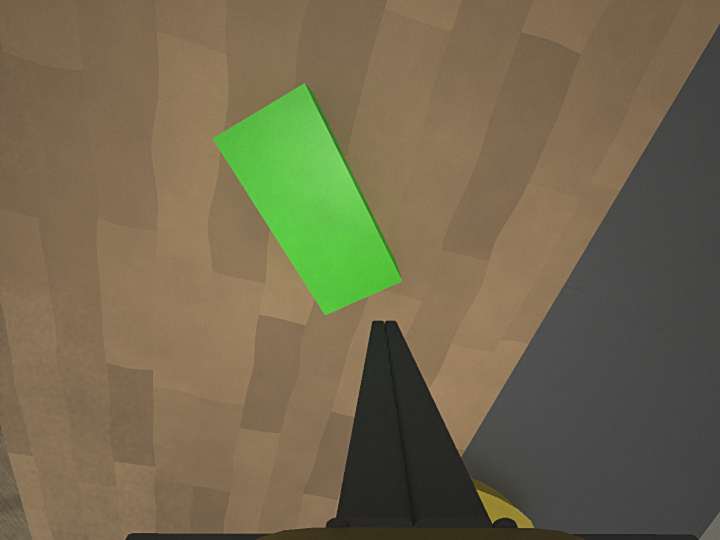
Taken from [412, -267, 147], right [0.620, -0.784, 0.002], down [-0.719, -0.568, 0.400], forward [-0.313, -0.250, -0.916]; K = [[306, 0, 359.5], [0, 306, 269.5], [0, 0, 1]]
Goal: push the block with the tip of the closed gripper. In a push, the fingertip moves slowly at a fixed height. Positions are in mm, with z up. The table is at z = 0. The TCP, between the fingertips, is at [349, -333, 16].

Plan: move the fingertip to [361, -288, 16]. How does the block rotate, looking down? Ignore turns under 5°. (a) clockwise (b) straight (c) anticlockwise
a

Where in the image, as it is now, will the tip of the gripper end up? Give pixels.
[325, 261]

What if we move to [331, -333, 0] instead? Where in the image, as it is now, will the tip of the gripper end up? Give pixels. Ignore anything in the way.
[361, 334]
